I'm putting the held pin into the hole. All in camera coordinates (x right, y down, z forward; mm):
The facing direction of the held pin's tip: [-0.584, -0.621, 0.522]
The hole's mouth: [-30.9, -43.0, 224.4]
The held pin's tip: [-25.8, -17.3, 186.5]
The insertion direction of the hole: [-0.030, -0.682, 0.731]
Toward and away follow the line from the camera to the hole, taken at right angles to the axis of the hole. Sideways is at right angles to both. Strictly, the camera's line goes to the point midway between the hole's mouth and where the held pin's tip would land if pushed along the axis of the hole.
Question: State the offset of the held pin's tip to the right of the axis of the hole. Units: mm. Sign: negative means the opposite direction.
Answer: 2.4

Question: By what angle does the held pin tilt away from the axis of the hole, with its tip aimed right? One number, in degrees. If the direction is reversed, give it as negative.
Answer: -34.6

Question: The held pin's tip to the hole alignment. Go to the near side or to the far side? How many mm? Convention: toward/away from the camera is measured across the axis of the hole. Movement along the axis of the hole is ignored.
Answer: far side, 7.7 mm
